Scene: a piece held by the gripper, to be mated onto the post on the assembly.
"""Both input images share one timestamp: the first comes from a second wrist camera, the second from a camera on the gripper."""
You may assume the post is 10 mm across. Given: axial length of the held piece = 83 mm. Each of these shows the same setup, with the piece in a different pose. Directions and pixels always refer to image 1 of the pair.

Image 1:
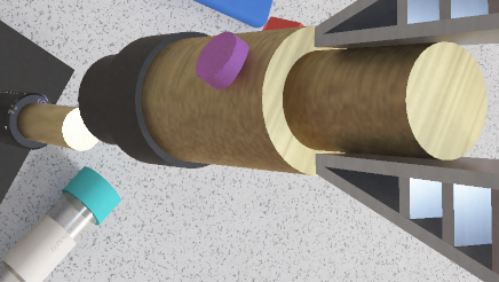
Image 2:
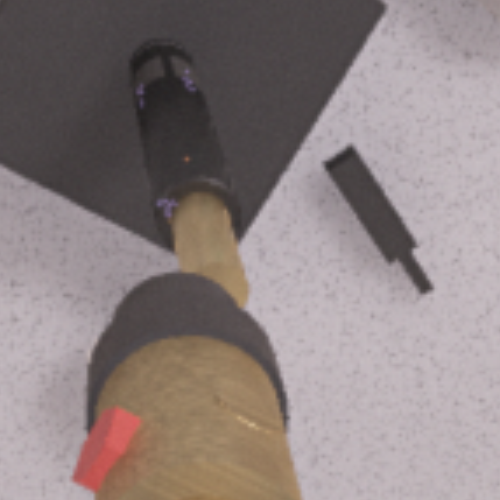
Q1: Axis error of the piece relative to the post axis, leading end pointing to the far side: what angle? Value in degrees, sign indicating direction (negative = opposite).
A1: -3

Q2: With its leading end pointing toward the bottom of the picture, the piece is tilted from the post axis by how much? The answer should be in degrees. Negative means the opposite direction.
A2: 2

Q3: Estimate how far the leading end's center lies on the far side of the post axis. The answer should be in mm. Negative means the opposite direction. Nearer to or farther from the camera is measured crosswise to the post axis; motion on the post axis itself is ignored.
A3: 0.1

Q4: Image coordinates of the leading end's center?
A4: [117, 99]

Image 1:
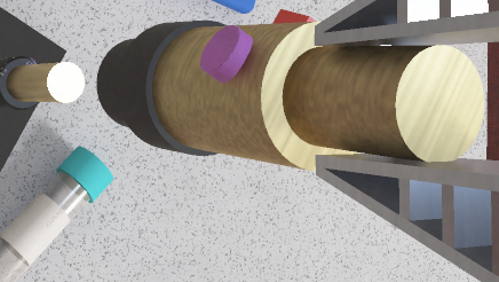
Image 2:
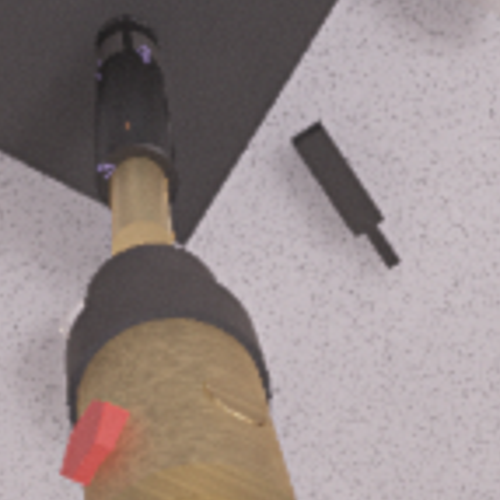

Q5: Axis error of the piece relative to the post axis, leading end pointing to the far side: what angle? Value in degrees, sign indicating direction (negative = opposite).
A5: 0

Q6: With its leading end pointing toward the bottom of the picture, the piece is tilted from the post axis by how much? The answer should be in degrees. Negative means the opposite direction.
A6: -2

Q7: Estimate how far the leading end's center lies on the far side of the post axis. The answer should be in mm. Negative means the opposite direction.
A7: 4.1

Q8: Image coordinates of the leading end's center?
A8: [136, 83]

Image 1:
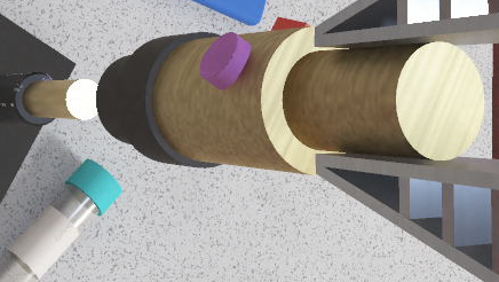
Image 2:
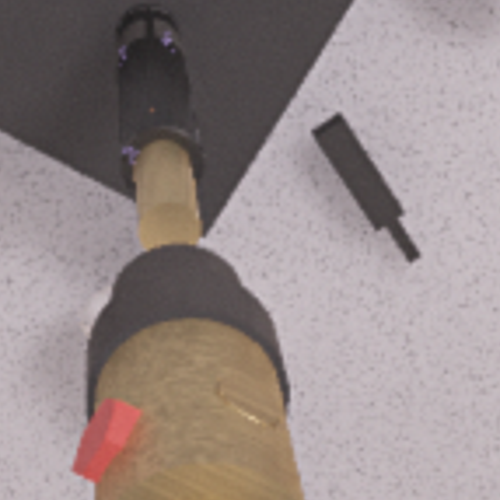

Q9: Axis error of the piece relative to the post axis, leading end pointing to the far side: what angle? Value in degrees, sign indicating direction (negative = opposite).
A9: 0

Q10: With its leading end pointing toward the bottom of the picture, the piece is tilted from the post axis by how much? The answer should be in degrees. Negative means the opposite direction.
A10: 0

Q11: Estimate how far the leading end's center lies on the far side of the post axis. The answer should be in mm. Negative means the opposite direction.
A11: -0.3

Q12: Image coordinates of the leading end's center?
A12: [135, 99]
